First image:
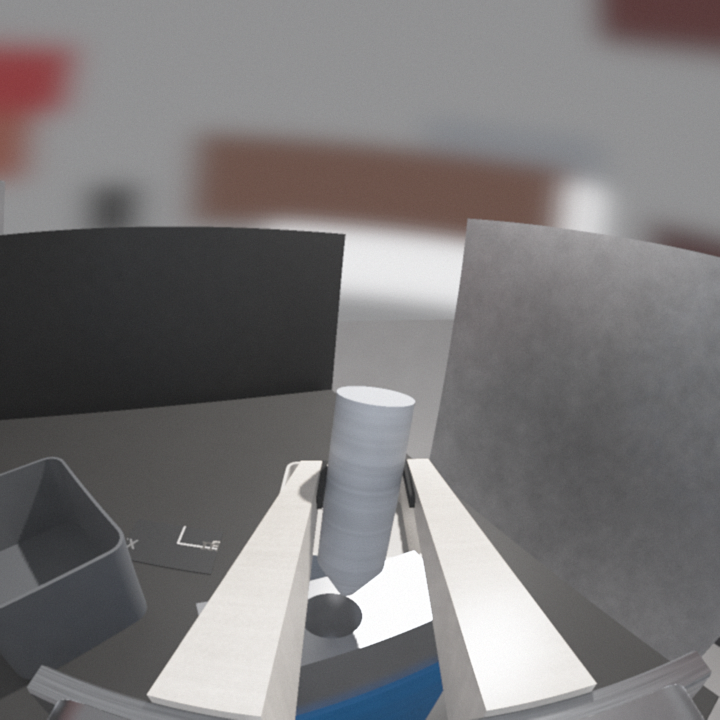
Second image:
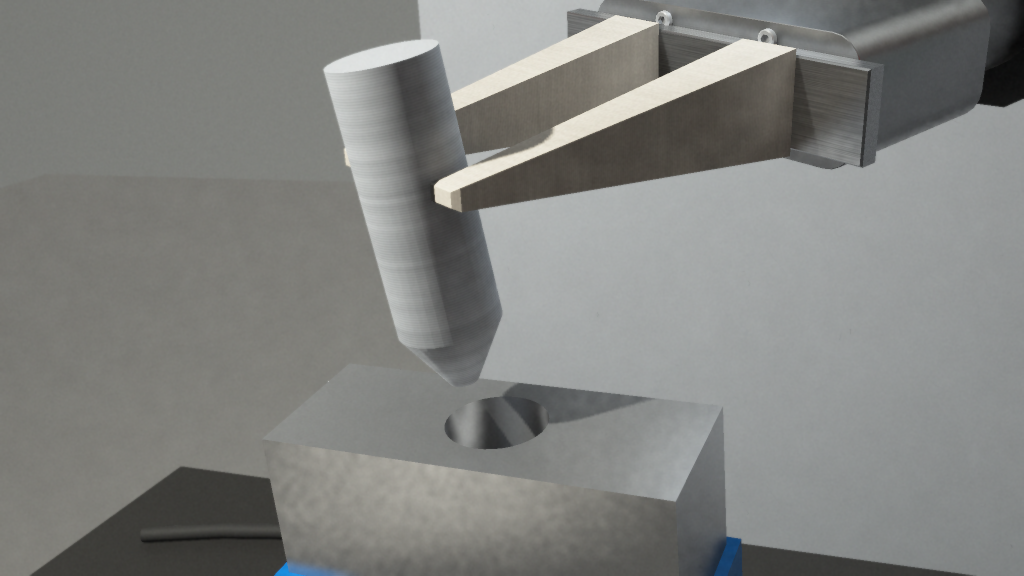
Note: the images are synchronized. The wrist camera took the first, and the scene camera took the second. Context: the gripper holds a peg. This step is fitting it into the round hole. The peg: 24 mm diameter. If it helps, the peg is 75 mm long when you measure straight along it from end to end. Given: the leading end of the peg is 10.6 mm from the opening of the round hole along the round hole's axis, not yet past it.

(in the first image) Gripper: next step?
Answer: Tilt the peg's back end 4° left and 5° toward the camera, pivoting on its leading end. Move the peg 5 mm left and 4 mm toward the camera. Then push it straight in.
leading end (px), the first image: (346, 590)
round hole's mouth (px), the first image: (330, 614)
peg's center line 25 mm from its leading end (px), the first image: (354, 536)
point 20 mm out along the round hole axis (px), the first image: (331, 578)
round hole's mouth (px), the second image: (496, 421)
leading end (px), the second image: (464, 379)
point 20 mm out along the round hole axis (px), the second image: (487, 343)
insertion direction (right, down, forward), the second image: [0.10, 0.92, 0.38]
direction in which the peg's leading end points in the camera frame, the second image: [0.21, 0.90, 0.37]
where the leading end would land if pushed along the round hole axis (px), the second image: (469, 420)
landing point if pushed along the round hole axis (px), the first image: (345, 608)
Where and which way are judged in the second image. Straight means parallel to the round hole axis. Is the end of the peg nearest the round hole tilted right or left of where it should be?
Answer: right
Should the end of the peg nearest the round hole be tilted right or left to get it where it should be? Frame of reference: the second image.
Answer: left
